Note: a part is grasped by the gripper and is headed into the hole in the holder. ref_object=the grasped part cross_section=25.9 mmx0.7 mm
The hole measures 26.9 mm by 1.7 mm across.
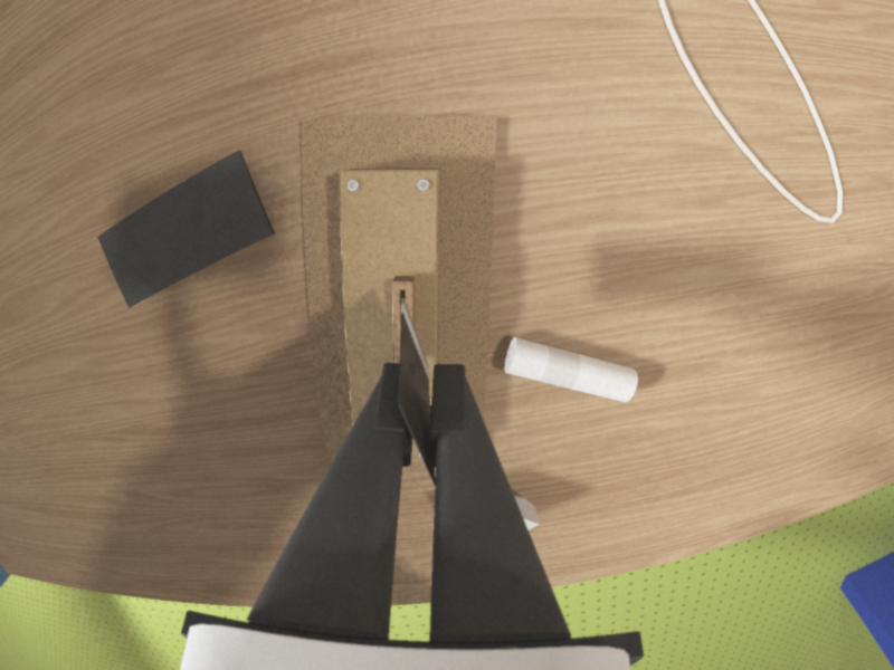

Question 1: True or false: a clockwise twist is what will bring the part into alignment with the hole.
True

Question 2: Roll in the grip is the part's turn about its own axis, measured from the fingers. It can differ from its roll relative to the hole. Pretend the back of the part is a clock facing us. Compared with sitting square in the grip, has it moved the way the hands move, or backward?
It has moved backward, 17°.

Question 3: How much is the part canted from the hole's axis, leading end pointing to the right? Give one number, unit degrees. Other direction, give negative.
-7

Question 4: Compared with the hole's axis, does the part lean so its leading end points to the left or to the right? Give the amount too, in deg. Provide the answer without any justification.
Left, 7°

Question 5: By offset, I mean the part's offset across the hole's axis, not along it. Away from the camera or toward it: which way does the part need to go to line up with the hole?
away

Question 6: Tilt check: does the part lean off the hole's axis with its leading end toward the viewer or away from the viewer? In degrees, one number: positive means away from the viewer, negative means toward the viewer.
-5

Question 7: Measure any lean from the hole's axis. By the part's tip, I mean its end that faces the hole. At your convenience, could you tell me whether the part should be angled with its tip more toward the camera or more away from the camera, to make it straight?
Away
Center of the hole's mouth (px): (402, 325)
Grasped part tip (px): (415, 333)
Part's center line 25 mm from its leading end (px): (416, 373)
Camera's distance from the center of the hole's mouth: 18.1 cm
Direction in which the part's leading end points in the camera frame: [-0.09, -0.46, 0.88]
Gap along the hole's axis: 19.7 mm
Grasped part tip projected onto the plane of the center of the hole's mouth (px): (419, 314)
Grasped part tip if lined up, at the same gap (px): (396, 345)
